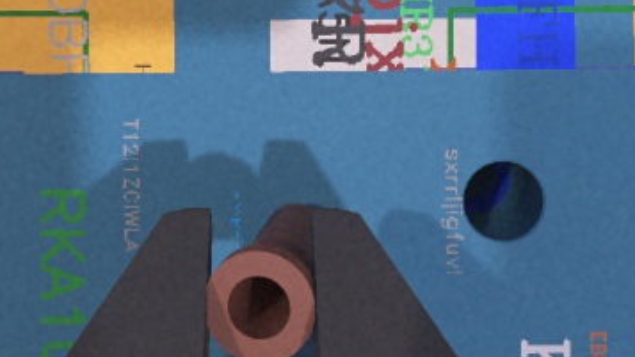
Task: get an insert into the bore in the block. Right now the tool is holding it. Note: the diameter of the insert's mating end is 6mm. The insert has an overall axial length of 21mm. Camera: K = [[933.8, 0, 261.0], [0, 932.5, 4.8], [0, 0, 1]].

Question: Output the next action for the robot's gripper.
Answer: Tilt the insert's rear end 9° to the right, pivoting on its leading end. Move the insert 20.1 mm to the right and 2.5 mm toward the top of the picture. Then slide it straight in.
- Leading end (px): (296, 235)
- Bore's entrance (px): (503, 201)
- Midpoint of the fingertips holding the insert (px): (261, 217)
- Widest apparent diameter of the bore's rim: 80 px
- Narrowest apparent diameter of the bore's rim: 79 px
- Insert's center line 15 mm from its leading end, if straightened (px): (302, 282)
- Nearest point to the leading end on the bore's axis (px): (511, 208)
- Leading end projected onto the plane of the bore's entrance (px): (295, 227)
